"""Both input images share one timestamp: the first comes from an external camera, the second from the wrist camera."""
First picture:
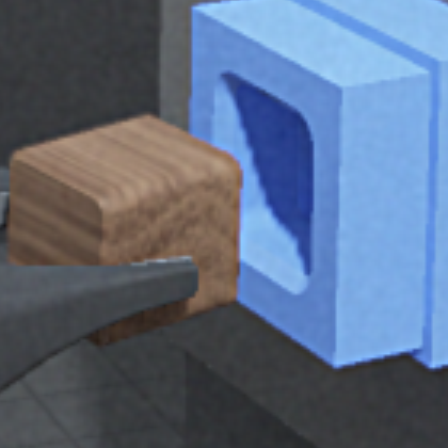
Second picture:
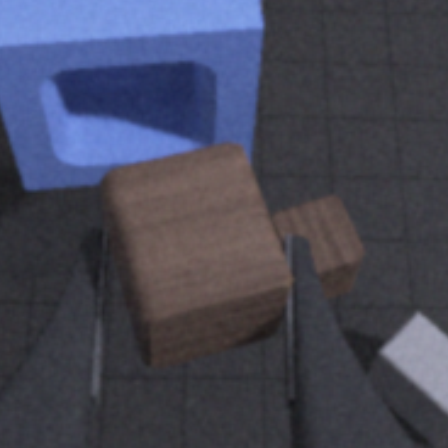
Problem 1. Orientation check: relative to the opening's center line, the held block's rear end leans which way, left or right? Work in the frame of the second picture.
right
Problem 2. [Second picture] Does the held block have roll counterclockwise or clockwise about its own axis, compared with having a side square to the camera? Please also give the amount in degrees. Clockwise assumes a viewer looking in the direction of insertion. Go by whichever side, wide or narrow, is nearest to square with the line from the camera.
clockwise, 10 deg
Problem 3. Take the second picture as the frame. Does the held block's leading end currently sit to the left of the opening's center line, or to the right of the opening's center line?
right
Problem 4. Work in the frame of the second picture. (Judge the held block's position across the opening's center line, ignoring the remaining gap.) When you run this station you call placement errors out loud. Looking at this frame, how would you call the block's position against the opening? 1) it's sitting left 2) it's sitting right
2
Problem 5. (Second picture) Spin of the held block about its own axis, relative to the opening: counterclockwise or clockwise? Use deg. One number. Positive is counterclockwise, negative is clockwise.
-2
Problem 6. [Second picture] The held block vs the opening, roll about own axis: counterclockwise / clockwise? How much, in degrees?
clockwise, 2 deg
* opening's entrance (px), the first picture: (261, 181)
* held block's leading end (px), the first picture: (193, 207)
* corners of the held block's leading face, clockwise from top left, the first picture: (148, 117), (243, 162), (238, 300), (144, 251)
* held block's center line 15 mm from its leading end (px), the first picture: (100, 235)
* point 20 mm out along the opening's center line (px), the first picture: (126, 206)
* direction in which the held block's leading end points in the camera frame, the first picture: [0.78, -0.10, 0.61]
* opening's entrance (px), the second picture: (132, 116)
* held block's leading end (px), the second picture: (170, 188)
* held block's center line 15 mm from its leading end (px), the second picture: (201, 281)
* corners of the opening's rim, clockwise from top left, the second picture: (52, 79), (203, 68), (202, 148), (69, 160)
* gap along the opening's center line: 12.8 mm
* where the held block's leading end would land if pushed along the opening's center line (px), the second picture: (162, 114)
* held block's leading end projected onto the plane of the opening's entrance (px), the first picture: (279, 191)
